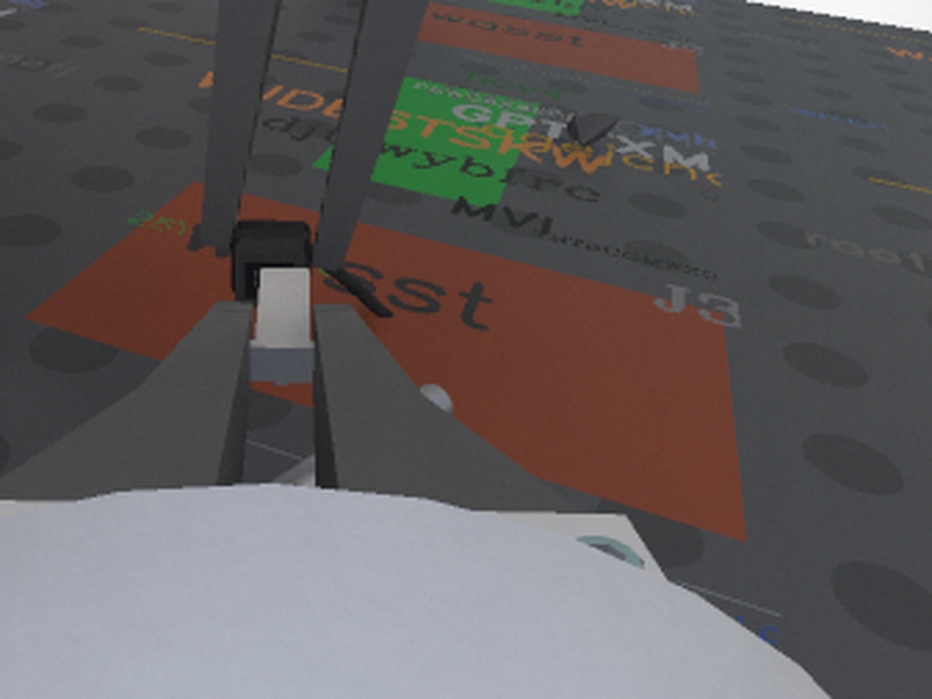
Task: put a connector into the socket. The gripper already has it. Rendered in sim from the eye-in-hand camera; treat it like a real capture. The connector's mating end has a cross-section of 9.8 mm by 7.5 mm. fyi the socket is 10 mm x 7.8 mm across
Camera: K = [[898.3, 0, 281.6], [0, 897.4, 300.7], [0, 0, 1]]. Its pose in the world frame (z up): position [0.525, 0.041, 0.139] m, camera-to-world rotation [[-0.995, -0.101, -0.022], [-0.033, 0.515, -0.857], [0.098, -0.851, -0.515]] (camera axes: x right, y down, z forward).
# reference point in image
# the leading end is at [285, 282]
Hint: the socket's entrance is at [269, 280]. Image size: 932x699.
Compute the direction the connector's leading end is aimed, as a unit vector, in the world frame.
[0.02, -1.00, 0.09]

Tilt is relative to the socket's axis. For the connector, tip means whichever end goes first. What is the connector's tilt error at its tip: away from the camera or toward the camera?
The tip is off by 18° toward the camera.

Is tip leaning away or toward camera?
toward

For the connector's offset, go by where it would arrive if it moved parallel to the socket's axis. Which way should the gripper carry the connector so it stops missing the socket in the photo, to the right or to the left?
It should carry it to the left.

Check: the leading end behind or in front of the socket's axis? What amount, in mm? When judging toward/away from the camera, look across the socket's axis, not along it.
0.4 mm in front

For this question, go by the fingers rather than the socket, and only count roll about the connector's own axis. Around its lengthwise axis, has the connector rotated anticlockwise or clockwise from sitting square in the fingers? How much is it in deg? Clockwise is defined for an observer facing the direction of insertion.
0°

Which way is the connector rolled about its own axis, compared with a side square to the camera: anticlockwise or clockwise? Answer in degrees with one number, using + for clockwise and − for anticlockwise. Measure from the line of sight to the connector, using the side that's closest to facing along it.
-1

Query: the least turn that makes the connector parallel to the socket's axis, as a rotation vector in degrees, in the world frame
[18, 0, -1]
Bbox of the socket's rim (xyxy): [244, 262, 294, 299]
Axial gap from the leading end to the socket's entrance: 1.8 mm
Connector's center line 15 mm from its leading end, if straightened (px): [284, 306]
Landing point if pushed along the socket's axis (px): [285, 280]
